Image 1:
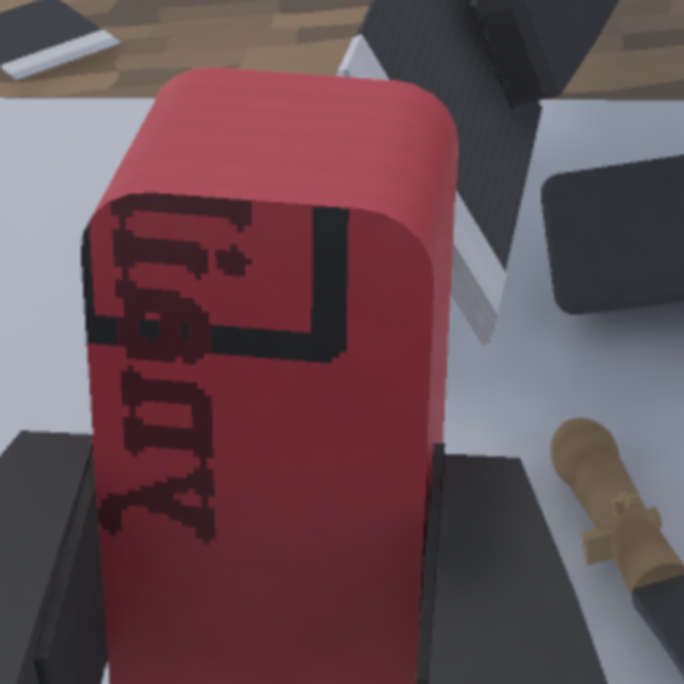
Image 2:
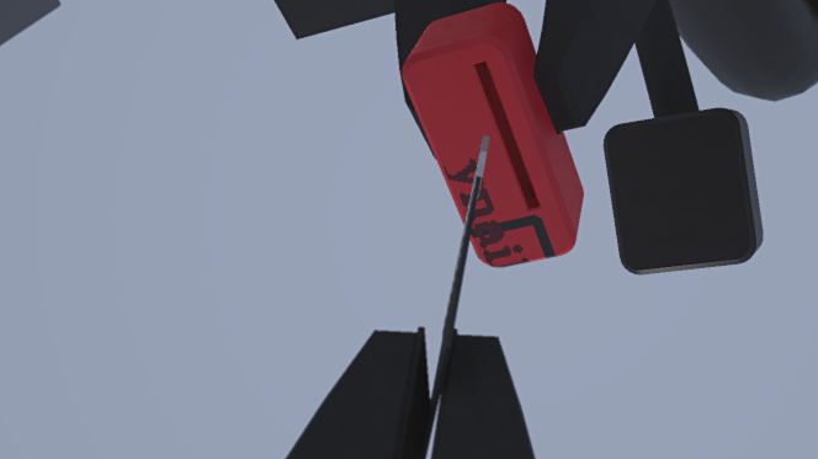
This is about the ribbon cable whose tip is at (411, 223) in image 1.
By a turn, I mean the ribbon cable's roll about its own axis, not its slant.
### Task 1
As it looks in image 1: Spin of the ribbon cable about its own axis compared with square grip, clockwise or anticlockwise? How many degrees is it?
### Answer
anticlockwise, 11 deg

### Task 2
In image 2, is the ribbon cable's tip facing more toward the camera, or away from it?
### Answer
away
